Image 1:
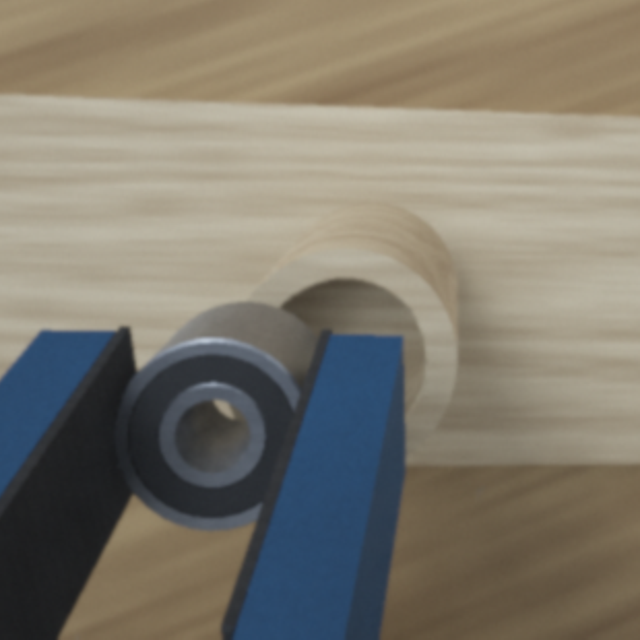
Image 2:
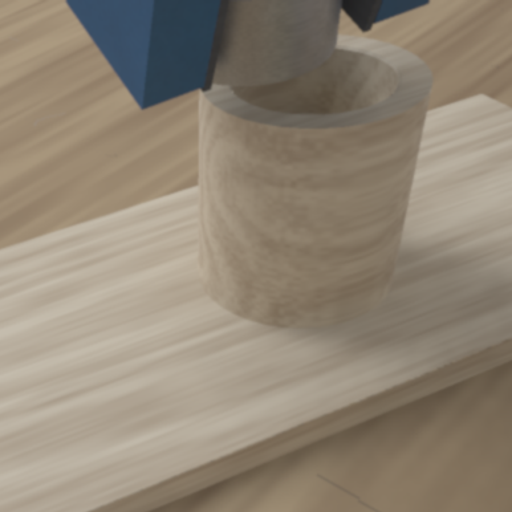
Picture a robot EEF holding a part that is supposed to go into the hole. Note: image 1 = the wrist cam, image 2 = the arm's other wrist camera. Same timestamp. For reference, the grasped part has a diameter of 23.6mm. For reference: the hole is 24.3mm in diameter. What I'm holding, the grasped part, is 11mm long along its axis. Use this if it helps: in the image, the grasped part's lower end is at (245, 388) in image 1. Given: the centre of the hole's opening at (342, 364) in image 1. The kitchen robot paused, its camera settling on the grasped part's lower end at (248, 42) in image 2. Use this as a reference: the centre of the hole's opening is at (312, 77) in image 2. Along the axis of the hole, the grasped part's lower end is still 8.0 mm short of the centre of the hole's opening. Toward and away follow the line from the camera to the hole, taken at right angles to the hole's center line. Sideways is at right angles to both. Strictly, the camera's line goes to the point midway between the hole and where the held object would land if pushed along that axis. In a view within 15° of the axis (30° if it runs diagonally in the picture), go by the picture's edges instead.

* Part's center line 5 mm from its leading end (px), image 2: (250, 6)

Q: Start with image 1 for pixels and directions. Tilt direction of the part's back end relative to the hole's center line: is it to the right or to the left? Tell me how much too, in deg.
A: 1° left

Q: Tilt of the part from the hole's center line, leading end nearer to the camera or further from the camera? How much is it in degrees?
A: 6° nearer

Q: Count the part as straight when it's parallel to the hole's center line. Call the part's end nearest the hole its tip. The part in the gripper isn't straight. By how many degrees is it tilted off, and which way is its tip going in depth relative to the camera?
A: 6°, tip toward the camera
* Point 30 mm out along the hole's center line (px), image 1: (300, 475)
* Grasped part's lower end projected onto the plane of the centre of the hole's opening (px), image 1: (260, 364)
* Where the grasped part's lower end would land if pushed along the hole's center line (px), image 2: (246, 97)

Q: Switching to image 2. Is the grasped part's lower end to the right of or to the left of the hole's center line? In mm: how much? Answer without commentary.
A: 9 mm left
